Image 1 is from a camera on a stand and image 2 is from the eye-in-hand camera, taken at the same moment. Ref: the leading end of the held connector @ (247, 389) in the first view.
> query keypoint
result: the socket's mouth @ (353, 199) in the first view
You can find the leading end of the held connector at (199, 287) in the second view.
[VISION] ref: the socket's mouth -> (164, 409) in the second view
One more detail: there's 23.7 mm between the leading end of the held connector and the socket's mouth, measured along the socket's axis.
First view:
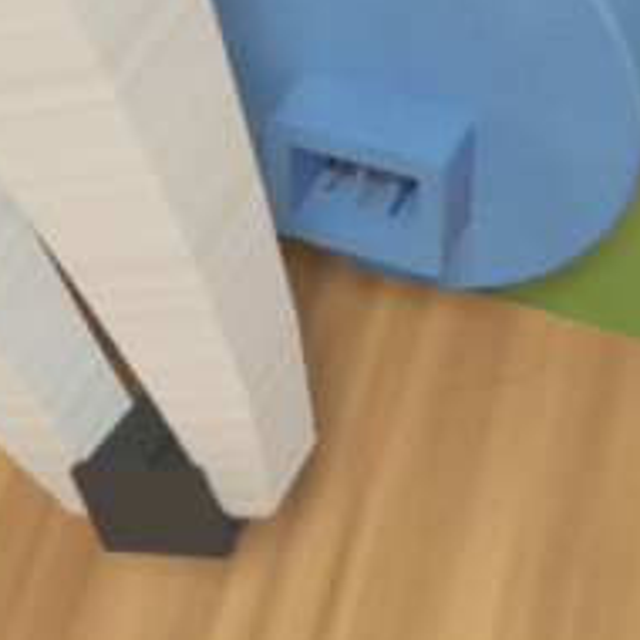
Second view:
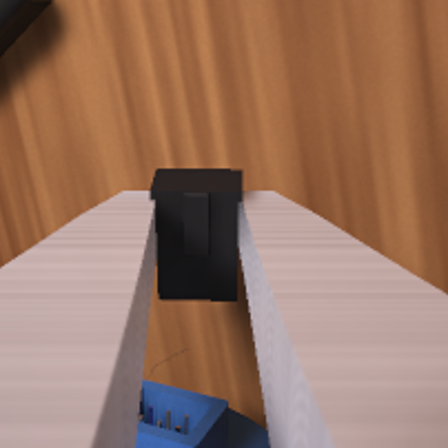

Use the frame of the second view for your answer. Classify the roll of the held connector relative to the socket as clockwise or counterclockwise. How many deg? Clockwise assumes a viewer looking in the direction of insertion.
counterclockwise, 21°
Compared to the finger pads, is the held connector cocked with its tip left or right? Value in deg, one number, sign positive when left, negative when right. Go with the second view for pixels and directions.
-1
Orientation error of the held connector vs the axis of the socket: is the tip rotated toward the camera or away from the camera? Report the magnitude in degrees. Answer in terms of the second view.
away, 7°
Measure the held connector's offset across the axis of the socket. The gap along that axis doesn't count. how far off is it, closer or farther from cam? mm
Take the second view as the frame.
farther, 8 mm
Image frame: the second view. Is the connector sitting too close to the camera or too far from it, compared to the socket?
Too far
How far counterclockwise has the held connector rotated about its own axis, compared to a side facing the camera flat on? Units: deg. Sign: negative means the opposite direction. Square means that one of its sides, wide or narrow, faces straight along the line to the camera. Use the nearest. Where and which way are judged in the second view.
-3
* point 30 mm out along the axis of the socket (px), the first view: (244, 373)
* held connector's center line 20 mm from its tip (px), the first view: (163, 494)
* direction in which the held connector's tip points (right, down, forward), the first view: [0.49, -0.66, 0.58]
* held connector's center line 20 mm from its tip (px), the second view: (198, 197)
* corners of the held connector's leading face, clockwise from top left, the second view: (163, 273), (237, 275), (237, 302), (158, 300)
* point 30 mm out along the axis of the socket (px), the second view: (162, 273)
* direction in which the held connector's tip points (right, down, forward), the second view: [0.01, 0.90, 0.44]
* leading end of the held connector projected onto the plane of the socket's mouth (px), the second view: (198, 389)
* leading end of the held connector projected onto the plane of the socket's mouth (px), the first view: (330, 256)
